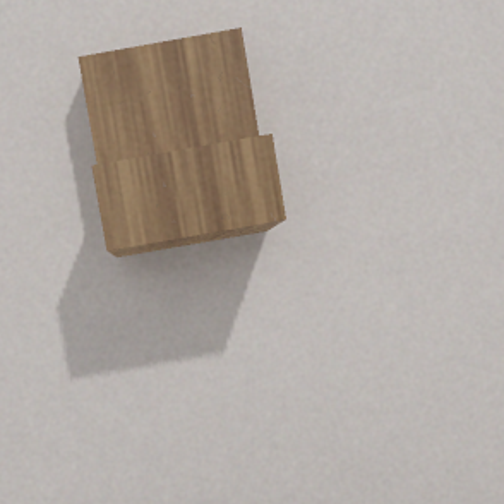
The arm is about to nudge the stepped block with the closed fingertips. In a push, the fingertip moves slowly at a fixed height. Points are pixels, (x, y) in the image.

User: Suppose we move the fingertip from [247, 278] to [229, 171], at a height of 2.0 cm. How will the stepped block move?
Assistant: It slides, and turns counterclockwise by about 15° (seen from above).
